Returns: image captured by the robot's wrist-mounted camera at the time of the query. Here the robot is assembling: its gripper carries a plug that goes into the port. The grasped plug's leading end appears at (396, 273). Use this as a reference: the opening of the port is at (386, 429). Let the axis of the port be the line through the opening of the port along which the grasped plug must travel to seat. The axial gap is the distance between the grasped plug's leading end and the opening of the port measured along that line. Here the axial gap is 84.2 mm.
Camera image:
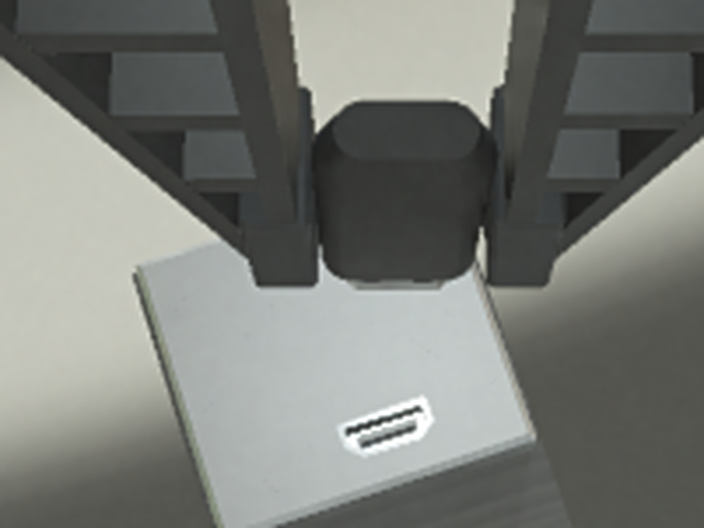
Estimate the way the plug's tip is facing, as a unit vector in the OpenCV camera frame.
[-0.02, 0.16, 0.99]
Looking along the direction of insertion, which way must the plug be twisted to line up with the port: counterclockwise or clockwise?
counterclockwise
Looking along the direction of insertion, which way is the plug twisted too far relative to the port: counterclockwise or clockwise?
clockwise
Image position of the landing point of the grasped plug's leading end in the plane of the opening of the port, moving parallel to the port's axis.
(405, 404)
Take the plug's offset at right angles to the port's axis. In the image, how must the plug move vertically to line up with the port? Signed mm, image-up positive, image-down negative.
-4.4 mm
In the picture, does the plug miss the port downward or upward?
It misses upward in the picture.
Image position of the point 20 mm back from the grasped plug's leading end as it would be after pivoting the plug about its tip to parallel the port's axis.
(392, 222)
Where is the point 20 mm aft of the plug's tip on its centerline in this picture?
(400, 220)
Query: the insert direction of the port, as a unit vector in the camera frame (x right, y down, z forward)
[0.02, 0.15, 0.99]
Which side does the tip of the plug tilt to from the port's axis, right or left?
left
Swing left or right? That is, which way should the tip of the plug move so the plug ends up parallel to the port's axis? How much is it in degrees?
2° right
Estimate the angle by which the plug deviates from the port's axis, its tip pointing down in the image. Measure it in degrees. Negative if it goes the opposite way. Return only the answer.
1
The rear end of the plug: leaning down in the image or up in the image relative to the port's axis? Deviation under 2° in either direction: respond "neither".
neither
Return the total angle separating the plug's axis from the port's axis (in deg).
2
